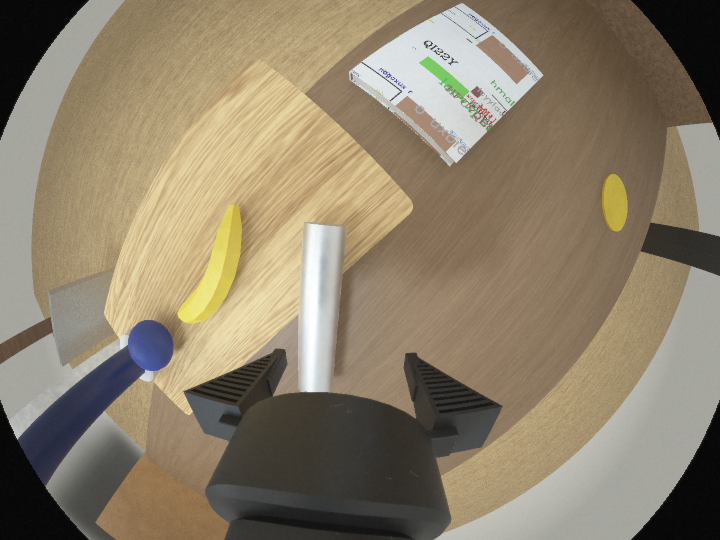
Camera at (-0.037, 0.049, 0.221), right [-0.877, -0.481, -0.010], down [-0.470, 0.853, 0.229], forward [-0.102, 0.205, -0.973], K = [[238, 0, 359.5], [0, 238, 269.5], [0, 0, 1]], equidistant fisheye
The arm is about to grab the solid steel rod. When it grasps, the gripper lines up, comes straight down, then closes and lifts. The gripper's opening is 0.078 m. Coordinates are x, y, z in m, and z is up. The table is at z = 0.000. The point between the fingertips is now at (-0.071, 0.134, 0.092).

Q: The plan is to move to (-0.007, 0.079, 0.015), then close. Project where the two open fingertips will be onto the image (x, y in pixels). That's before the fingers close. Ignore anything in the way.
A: (274, 229) and (360, 229)

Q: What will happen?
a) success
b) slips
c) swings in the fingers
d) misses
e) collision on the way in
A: c

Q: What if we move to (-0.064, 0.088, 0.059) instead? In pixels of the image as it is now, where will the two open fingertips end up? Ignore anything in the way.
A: (314, 281) and (423, 283)

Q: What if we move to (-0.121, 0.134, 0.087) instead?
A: (352, 383) and (456, 378)

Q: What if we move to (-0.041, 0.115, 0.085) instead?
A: (261, 309) and (380, 314)

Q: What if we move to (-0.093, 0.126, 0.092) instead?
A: (321, 363) and (438, 362)
